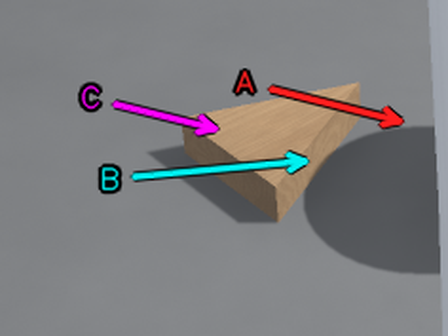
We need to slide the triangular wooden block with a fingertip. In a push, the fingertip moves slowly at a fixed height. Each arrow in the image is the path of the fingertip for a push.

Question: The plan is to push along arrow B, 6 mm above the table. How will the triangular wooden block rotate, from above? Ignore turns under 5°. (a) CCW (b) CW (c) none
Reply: a
